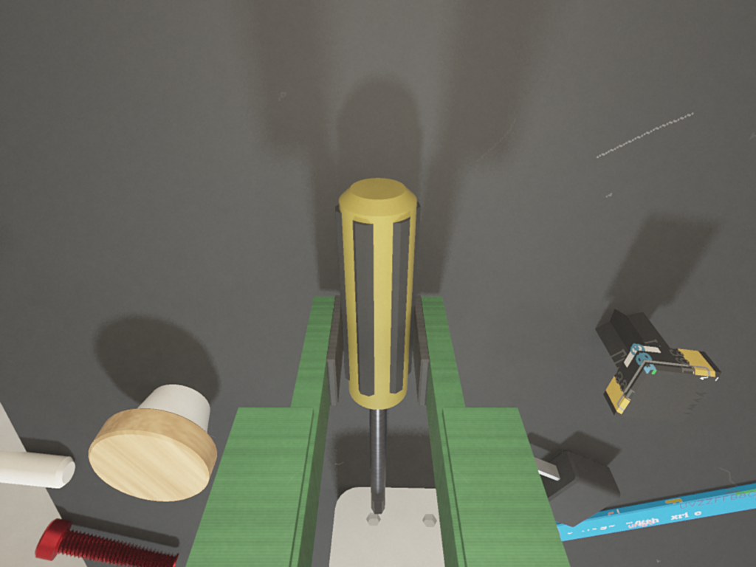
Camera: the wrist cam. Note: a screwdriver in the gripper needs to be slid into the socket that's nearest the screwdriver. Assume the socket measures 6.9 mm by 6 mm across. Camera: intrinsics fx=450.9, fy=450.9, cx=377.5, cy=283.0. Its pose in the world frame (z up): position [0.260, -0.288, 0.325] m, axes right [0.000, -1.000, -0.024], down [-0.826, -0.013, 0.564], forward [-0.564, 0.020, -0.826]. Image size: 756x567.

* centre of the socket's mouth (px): [373, 519]
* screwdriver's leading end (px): [378, 508]
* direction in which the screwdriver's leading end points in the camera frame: [0.00, 0.83, 0.56]
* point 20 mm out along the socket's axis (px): [373, 494]
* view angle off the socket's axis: 28 deg
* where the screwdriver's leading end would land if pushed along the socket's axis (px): [378, 519]
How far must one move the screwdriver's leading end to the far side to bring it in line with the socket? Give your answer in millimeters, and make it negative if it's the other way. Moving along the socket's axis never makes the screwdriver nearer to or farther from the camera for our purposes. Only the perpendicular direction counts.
+0.1
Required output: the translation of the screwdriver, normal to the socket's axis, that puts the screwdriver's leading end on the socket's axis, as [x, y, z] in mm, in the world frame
[0.0, 2.1, 0.0]
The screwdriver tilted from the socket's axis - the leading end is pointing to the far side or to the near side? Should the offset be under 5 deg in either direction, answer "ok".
ok
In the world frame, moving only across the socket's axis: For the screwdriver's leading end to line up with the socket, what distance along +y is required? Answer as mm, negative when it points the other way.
+2.1
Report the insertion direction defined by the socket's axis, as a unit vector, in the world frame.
[-1.00, 0.00, 0.00]
